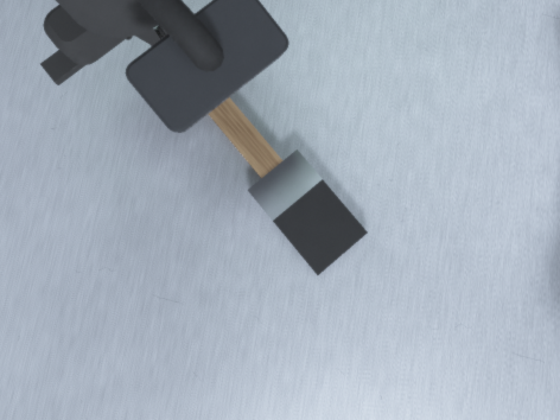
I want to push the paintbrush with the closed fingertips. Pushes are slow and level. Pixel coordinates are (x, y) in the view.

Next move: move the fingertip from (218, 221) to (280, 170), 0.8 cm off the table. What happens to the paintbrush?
It slides along with almost no turn.
